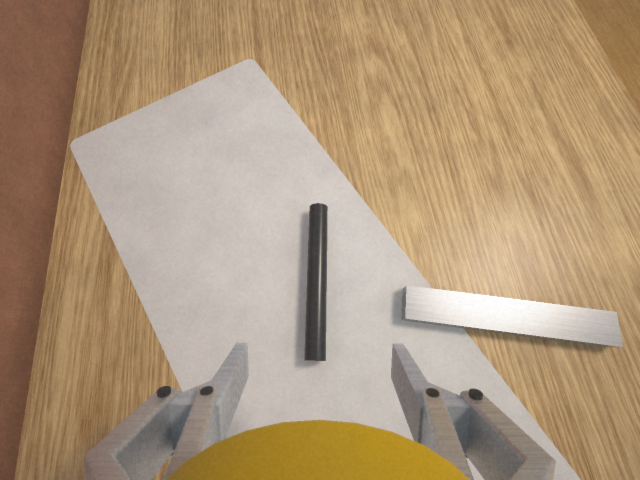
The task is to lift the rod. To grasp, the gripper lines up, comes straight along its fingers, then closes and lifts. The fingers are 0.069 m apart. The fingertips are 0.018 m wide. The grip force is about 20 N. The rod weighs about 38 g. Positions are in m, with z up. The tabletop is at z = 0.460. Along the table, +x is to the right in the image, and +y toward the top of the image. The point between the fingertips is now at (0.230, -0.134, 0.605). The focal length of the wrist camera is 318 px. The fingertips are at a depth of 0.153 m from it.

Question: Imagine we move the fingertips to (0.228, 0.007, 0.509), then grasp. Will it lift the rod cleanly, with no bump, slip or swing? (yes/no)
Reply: no

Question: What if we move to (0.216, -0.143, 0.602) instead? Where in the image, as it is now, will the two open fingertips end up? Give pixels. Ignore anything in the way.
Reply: (218, 379) and (362, 380)

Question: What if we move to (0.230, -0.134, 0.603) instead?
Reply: (249, 359) and (390, 360)

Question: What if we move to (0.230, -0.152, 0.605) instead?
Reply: (245, 400) and (394, 401)

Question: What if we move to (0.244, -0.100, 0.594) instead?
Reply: (281, 293) and (407, 294)

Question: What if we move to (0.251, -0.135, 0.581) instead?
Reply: (296, 361) and (421, 362)

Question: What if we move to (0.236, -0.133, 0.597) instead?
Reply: (262, 358) and (399, 359)

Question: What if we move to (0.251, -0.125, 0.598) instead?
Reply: (292, 339) and (427, 341)

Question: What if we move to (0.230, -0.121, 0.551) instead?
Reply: (267, 336) and (372, 337)
